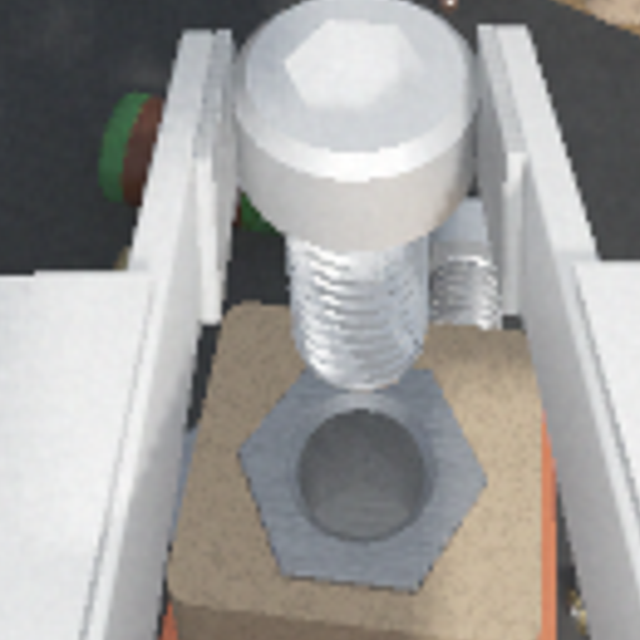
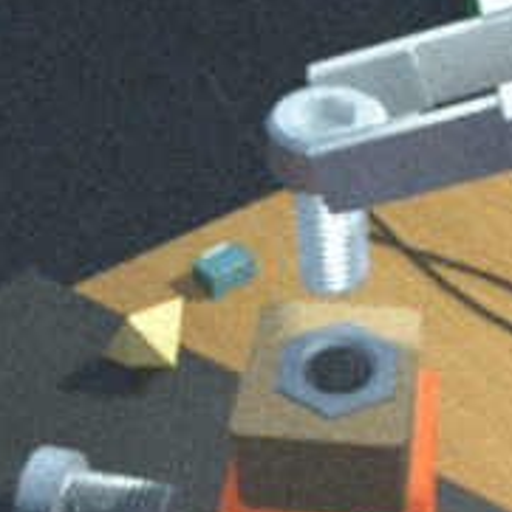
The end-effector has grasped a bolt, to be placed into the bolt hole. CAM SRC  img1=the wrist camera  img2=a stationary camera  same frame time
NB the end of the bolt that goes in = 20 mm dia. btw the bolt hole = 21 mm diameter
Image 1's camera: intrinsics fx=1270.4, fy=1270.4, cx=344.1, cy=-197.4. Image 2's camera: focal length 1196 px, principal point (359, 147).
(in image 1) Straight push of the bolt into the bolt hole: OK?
Yes. It's lined up and straight, so guide it straight in.
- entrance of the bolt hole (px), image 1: (361, 463)
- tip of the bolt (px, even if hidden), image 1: (359, 332)
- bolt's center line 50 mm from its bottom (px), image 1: (355, 96)
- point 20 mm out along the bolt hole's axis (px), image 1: (360, 394)
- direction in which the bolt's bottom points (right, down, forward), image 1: [0.02, 0.83, 0.56]
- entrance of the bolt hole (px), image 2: (338, 365)
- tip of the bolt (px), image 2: (333, 274)
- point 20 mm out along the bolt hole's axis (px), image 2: (336, 316)
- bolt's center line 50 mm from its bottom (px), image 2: (327, 130)
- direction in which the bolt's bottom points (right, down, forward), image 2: [0.02, 0.82, 0.57]
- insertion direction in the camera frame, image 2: [0.02, 0.82, 0.57]
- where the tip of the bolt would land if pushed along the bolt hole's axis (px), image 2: (337, 365)
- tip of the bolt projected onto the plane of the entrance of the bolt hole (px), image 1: (361, 462)
